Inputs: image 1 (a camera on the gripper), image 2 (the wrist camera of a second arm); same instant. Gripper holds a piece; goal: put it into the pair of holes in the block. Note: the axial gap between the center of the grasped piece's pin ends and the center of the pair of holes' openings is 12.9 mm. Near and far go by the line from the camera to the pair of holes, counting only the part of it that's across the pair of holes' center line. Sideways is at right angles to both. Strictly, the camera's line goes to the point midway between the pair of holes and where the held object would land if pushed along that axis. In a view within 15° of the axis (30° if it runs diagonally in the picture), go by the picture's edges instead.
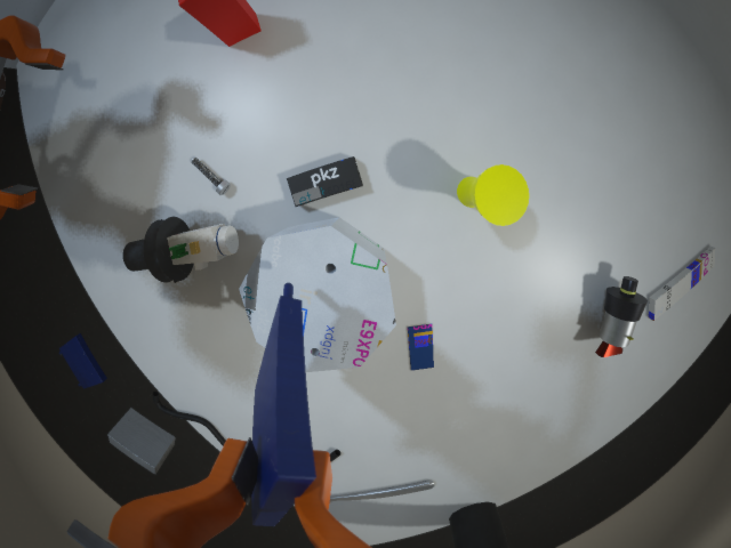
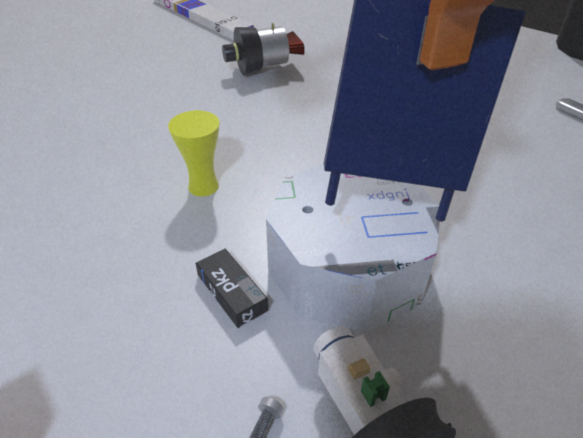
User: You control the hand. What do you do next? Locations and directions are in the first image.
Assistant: Swing the piece's back end 17.8 degrees left and 5.5 degrees toward the camera, pivoting on its leading end. Roll it 9.3 degrees counterclockwise, as seen from its back end. Move the piece 16.8 mm right and 11.4 mm toward the camera. Then push it straight in.
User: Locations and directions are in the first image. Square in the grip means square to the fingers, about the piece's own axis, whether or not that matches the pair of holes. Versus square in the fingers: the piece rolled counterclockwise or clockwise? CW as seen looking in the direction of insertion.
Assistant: clockwise
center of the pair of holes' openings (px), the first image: (321, 313)
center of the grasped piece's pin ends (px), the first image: (275, 326)
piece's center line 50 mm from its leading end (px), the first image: (272, 417)
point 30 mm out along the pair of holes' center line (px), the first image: (310, 344)
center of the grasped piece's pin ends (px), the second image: (384, 212)
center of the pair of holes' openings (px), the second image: (358, 205)
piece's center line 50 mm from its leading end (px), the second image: (415, 93)
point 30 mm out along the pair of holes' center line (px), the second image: (364, 153)
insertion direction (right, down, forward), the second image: [0.00, 0.73, 0.69]
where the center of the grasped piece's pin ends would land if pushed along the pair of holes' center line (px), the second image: (381, 233)
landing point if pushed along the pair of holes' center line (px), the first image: (283, 315)
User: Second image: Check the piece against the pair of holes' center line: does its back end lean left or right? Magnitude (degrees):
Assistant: right, 4.4 degrees
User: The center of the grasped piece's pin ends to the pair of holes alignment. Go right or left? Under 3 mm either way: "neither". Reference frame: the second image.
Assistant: left
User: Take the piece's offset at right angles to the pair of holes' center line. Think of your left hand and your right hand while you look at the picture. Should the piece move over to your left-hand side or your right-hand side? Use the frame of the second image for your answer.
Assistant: It should move over to the left-hand side.
